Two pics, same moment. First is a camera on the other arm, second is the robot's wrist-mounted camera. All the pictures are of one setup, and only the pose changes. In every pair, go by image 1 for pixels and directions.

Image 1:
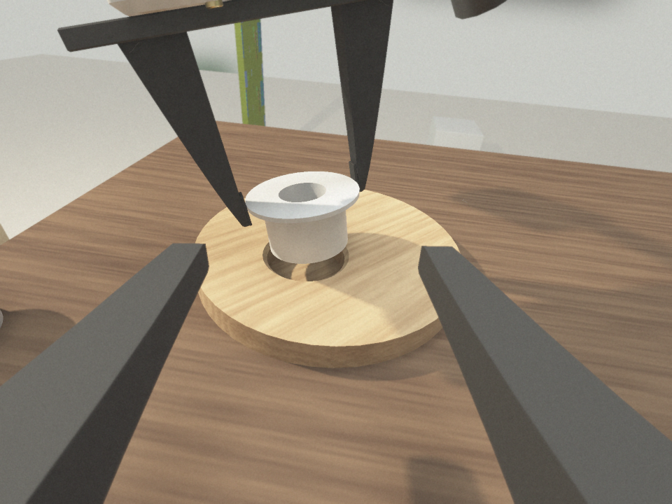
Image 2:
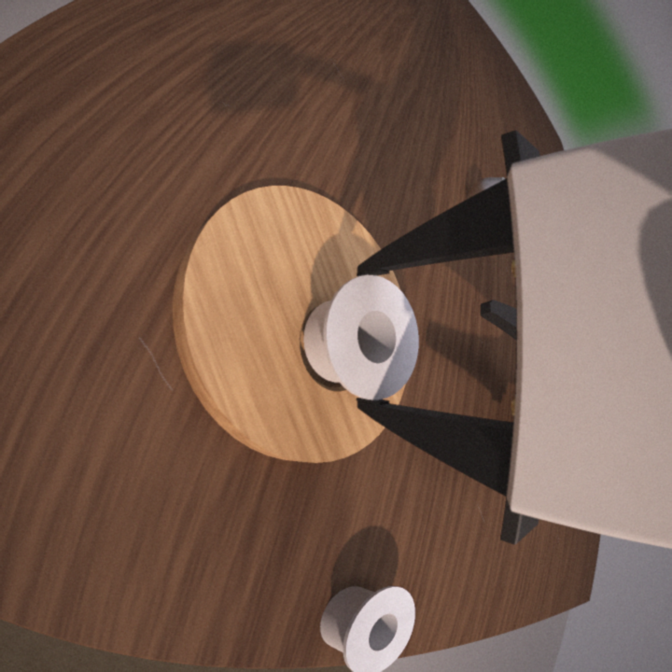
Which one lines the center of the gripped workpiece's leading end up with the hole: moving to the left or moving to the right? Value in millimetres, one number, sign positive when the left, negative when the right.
1

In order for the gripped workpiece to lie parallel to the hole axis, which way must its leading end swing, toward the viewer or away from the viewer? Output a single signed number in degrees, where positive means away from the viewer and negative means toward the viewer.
3.4

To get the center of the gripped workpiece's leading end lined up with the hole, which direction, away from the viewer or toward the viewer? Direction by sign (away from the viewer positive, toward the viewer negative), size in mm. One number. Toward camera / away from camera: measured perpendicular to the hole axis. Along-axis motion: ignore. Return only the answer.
-3
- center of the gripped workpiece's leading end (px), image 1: (309, 241)
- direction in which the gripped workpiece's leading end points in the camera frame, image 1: [0.08, 0.84, 0.54]

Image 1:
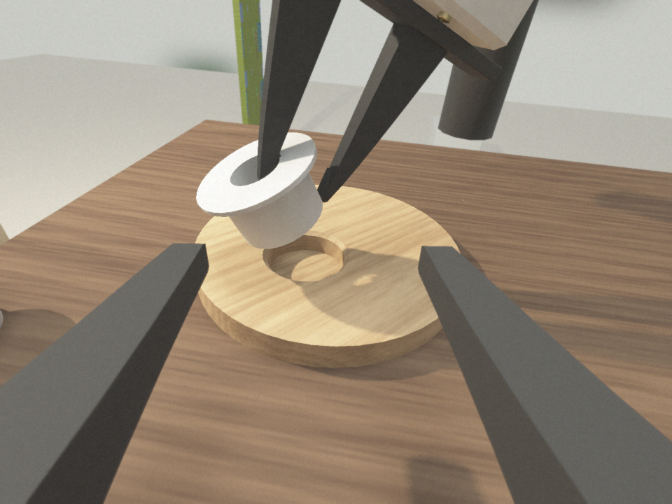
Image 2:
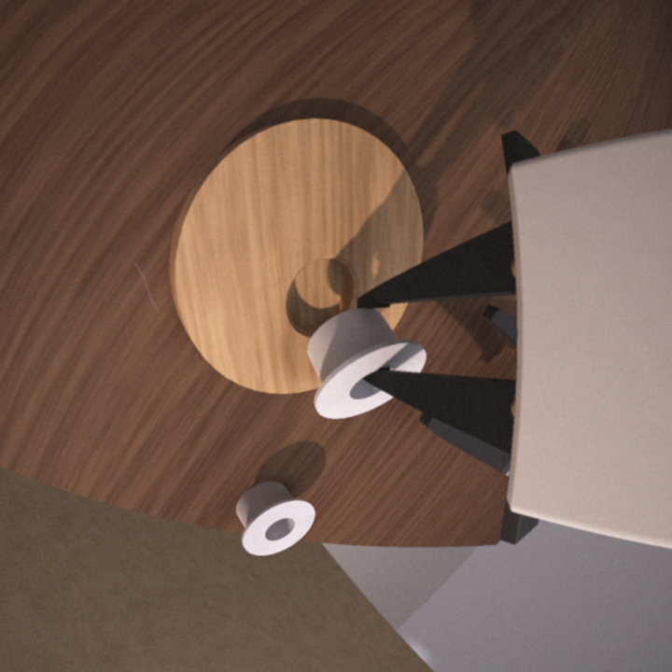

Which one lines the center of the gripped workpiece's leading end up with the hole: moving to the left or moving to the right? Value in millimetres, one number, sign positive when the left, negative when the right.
-11

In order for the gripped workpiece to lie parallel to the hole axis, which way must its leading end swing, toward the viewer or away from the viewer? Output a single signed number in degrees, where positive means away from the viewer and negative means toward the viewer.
-6.9

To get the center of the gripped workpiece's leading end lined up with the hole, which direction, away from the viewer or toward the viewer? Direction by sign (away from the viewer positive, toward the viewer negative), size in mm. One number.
4
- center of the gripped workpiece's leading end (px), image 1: (282, 217)
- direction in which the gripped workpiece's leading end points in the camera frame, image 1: [0.33, 0.67, 0.66]

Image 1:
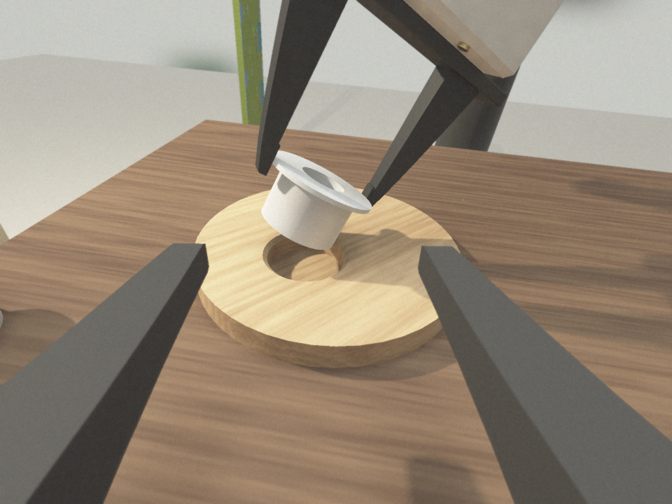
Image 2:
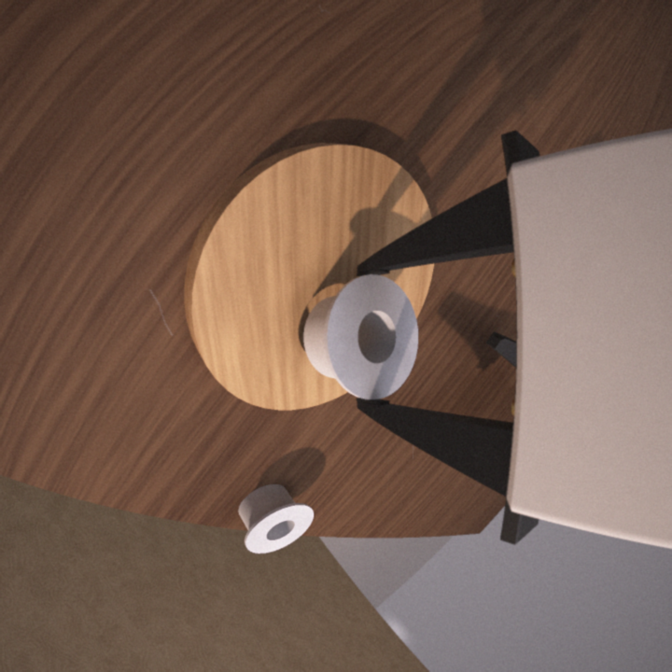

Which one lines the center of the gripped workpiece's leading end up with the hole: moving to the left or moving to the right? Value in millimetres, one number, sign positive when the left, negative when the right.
-4

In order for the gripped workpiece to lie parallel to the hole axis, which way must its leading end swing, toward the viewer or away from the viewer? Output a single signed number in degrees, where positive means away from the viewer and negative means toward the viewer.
9.9

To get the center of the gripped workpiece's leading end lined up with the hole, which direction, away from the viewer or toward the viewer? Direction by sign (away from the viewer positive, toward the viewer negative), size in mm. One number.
-5
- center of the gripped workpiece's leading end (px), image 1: (298, 226)
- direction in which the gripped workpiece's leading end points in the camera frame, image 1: [-0.48, 0.80, 0.35]

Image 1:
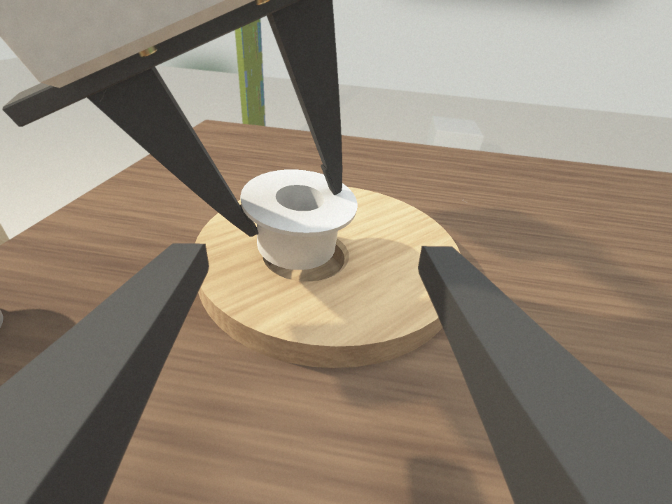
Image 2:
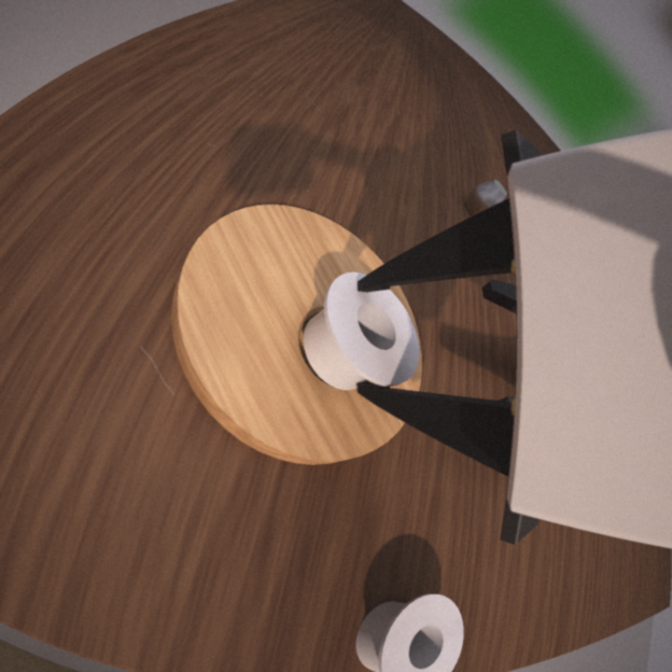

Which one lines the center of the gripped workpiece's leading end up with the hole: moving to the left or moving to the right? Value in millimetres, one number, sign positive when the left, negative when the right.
-5

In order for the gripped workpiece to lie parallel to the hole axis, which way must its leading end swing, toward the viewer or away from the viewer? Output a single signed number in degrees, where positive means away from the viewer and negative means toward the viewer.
-4.2

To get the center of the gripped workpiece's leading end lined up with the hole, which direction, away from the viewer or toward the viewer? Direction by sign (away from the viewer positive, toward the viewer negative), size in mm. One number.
-2
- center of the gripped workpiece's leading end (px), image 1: (296, 243)
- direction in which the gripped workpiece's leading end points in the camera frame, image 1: [-0.13, 0.76, 0.64]

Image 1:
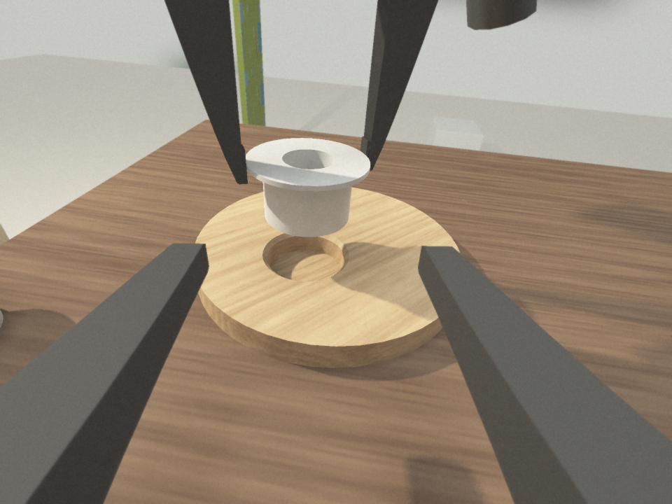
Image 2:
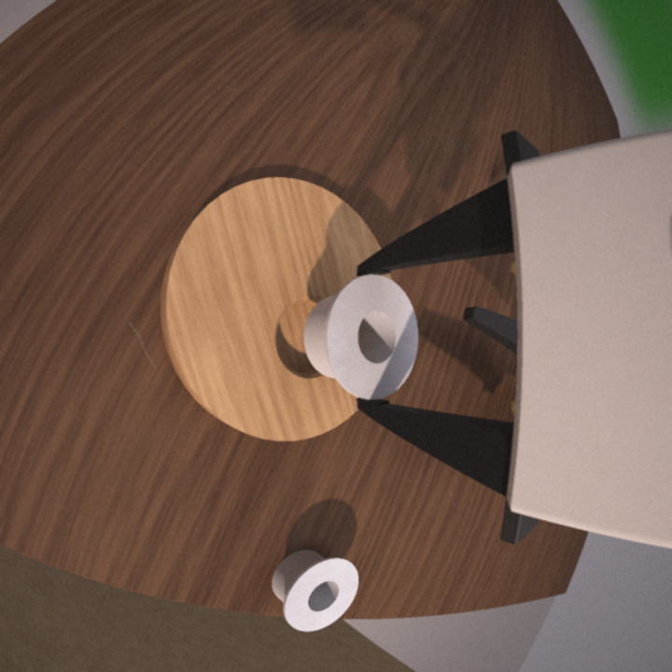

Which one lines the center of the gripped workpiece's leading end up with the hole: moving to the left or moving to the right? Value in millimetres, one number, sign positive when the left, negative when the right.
0

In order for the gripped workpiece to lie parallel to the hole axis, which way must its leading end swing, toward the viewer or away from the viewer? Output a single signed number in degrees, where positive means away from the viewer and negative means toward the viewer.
0.0

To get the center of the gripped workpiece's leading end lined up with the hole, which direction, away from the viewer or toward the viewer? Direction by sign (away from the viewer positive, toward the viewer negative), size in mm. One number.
0
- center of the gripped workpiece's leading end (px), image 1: (307, 213)
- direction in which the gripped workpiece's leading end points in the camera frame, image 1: [-0.06, 0.81, 0.58]

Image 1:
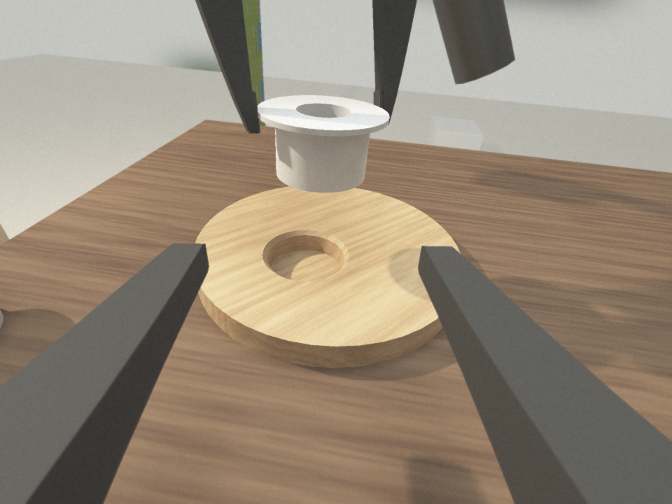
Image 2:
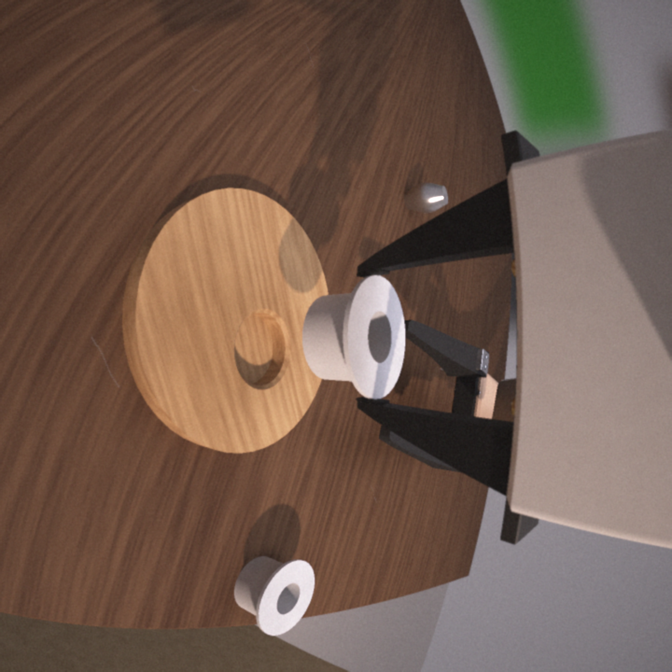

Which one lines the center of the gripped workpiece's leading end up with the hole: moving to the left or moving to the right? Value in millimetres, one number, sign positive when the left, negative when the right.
5

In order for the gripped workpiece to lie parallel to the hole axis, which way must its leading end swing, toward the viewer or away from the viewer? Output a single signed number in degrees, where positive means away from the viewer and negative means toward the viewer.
0.7

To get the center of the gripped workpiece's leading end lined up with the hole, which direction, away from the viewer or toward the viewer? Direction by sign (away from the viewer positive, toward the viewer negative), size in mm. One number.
-3
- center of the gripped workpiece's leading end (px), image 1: (320, 173)
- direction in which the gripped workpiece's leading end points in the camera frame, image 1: [-0.06, 0.82, 0.57]
